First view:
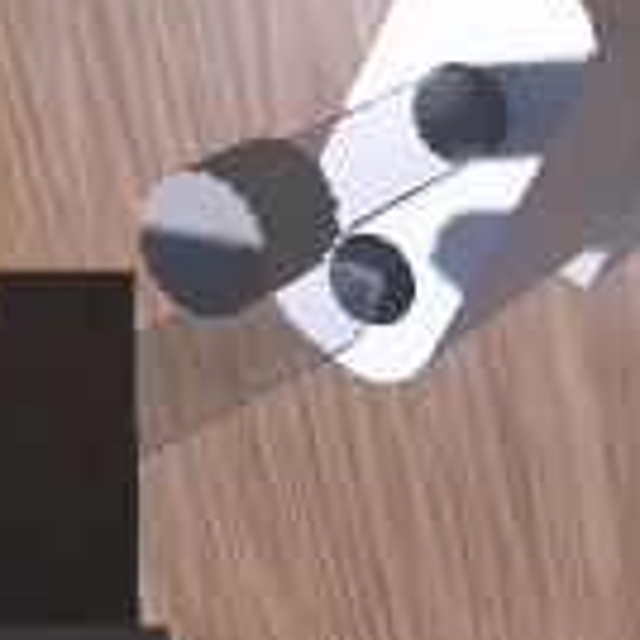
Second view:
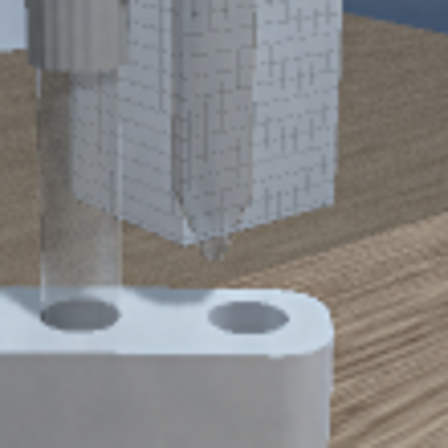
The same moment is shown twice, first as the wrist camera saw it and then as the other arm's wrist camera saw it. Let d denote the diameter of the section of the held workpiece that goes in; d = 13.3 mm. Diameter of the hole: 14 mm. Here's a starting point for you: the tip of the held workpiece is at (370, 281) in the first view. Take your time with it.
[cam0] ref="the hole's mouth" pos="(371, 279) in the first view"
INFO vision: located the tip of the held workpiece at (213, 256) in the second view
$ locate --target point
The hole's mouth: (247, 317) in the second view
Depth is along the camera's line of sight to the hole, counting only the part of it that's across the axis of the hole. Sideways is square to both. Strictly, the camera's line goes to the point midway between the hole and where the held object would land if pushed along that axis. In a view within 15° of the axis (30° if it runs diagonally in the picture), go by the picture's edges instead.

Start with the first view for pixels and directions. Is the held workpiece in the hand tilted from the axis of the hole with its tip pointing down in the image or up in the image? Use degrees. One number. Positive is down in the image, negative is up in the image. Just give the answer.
3
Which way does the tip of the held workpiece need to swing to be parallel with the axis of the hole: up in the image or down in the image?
Up
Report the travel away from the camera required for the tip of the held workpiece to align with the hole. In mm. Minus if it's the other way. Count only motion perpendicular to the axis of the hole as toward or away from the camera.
6.8
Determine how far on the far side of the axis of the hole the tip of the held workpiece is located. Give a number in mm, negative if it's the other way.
-6.8
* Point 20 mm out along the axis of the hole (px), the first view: (295, 325)
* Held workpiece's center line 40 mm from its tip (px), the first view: (189, 370)
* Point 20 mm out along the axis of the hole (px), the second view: (250, 207)
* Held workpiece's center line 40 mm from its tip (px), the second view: (213, 30)
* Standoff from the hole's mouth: 9.9 mm
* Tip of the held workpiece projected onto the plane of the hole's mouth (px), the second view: (212, 309)
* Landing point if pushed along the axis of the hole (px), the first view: (406, 259)
